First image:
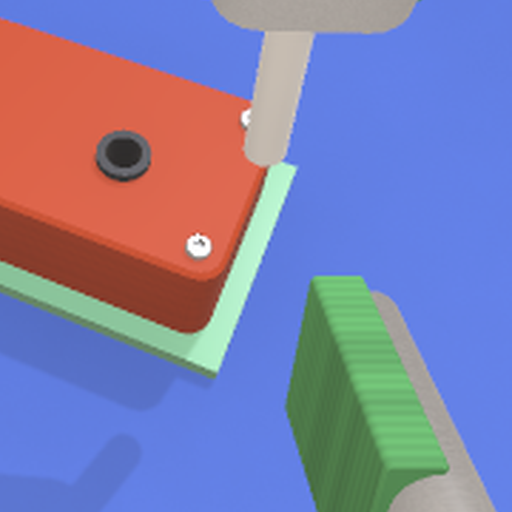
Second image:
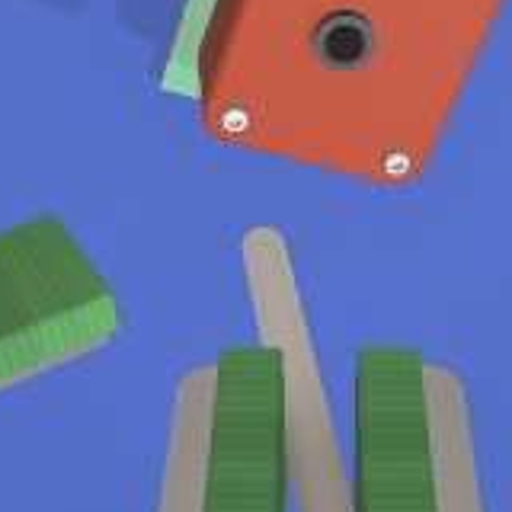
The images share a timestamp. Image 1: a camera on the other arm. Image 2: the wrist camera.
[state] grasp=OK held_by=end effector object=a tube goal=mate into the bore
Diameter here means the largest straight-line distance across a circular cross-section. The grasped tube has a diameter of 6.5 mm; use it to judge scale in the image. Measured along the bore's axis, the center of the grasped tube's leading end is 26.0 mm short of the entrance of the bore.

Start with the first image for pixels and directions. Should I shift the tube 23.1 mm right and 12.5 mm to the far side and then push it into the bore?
No. That move goes the wrong way. Swing the tube's rear end 2.3° right and 3.0° to the near side, pivoting on its tip. Move the tube 23.1 mm left and 12.5 mm to the far side. Then slide it straight in.
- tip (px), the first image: (264, 150)
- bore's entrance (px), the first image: (123, 152)
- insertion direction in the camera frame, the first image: [0.04, 0.54, 0.84]
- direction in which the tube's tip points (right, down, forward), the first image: [0.07, 0.59, 0.80]
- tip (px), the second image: (262, 244)
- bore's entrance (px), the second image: (344, 44)
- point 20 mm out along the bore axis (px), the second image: (361, 102)
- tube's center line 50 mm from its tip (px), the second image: (314, 465)
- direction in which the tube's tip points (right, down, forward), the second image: [-0.17, -0.52, 0.84]
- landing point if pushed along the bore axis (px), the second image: (251, 158)
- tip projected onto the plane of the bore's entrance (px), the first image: (240, 233)
